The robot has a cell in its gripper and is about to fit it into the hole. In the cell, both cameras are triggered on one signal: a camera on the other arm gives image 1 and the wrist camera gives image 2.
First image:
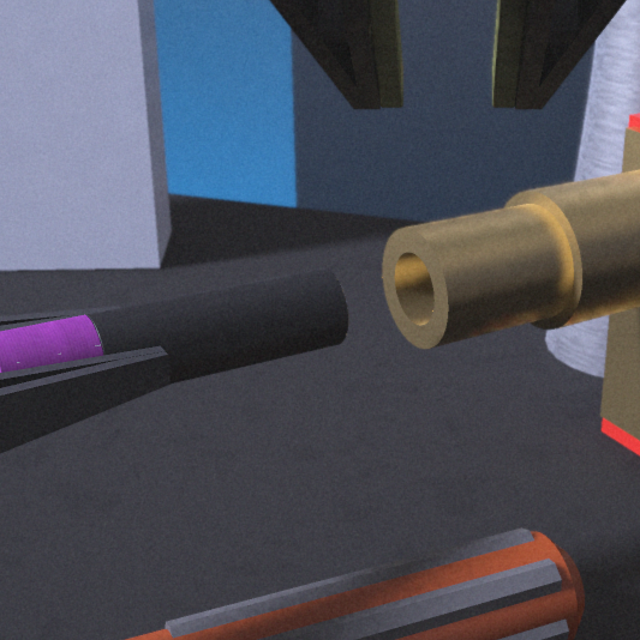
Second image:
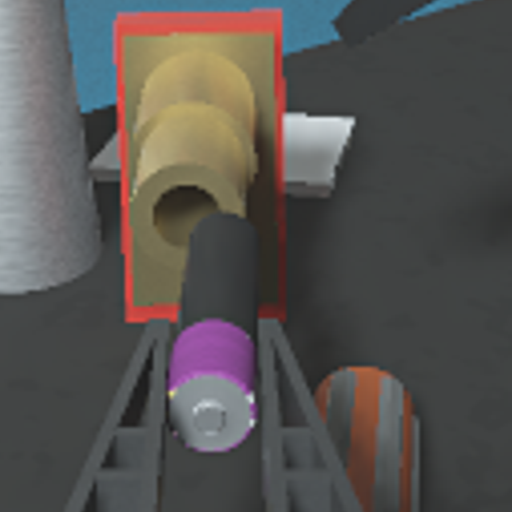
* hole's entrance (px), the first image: (414, 288)
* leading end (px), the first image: (332, 306)
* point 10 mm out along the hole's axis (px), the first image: (354, 302)
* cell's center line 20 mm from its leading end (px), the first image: (189, 336)
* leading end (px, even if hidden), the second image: (224, 244)
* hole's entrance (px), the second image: (186, 216)
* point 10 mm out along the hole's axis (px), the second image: (184, 244)
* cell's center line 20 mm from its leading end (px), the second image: (218, 311)
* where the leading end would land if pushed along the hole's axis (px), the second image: (226, 197)
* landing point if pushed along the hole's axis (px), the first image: (437, 282)
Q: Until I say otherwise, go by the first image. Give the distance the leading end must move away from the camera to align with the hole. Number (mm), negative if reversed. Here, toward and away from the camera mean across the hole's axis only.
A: 7.1
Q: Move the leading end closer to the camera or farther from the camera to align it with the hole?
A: farther
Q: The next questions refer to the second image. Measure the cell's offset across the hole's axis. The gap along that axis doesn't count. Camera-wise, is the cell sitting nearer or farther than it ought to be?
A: nearer
